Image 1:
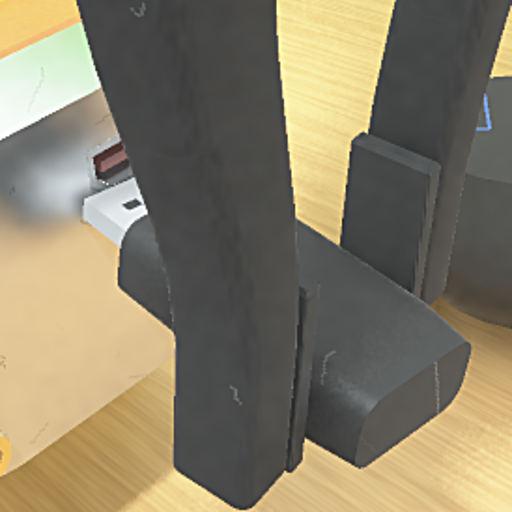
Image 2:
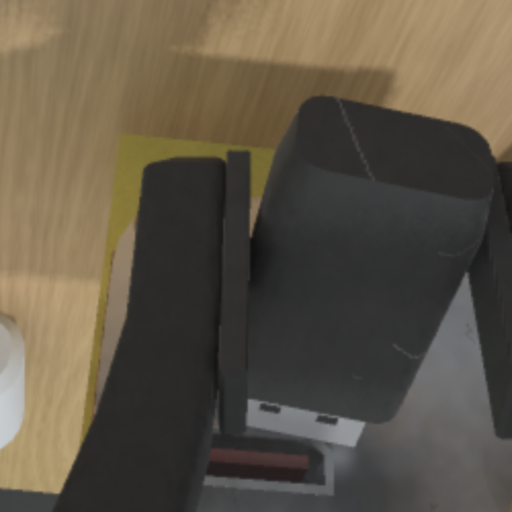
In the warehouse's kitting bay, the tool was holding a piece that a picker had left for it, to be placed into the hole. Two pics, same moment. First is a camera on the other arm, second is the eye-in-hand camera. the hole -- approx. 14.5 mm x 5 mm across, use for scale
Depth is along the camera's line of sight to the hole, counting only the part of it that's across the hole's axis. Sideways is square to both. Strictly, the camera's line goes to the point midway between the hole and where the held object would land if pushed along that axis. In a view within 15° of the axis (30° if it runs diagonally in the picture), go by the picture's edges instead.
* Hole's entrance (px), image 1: [140, 149]
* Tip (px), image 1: [126, 194]
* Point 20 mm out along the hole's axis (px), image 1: [265, 200]
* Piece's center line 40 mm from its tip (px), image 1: [391, 386]
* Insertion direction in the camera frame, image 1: [-0.66, -0.23, 0.71]
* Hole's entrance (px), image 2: [257, 455]
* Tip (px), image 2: [291, 416]
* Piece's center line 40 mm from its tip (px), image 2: [386, 169]
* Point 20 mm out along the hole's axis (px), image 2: [287, 384]
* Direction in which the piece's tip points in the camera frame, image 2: [-0.18, 0.77, 0.61]
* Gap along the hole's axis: 1 mm
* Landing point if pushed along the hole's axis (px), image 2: [290, 418]
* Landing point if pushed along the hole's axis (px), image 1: [123, 192]
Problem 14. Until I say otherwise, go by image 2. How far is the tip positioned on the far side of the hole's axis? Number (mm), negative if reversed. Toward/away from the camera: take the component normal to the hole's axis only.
5
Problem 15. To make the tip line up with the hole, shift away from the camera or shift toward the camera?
Toward
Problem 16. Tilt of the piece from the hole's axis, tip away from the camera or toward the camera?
Toward
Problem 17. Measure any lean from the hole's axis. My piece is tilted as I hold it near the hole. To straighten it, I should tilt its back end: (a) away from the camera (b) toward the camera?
b
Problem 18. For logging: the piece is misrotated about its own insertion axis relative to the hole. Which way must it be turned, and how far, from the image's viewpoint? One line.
counterclockwise 6 degrees
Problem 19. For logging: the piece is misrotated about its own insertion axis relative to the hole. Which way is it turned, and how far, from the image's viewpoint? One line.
clockwise 6 degrees
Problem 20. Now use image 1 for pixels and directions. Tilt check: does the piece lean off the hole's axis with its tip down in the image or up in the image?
Up
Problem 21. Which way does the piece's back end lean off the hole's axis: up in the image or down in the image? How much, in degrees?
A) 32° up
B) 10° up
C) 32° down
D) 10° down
D
